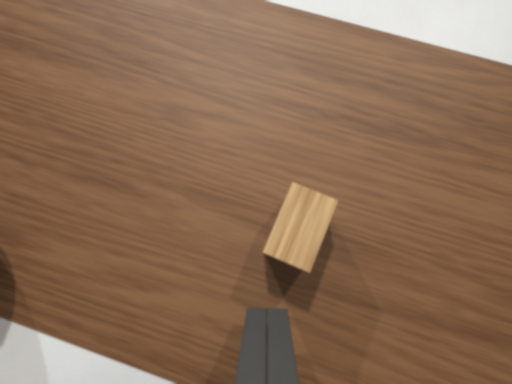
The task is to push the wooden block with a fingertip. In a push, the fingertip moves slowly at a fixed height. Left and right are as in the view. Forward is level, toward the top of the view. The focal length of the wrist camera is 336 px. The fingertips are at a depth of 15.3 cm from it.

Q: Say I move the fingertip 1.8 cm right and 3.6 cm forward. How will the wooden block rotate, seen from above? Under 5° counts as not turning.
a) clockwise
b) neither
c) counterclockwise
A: c
